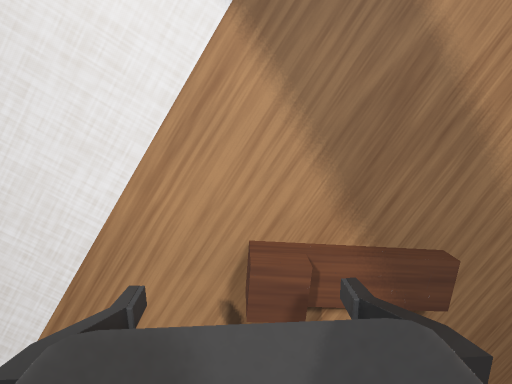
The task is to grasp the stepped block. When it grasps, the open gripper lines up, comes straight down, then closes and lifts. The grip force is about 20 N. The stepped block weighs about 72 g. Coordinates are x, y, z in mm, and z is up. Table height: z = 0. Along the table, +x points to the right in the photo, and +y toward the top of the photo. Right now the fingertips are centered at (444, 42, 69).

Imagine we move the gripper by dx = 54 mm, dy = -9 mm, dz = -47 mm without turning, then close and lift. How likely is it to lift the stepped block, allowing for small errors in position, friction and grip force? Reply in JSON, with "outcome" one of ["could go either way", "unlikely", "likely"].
{"outcome": "unlikely"}

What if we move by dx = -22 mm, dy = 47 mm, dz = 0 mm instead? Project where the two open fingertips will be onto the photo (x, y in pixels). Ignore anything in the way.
(82, 196) and (296, 191)

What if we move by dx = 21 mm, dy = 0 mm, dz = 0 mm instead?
(192, 294) and (383, 286)

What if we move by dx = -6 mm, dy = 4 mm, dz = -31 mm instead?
(151, 256) and (311, 251)

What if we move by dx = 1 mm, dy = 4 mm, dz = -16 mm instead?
(157, 270) and (332, 264)
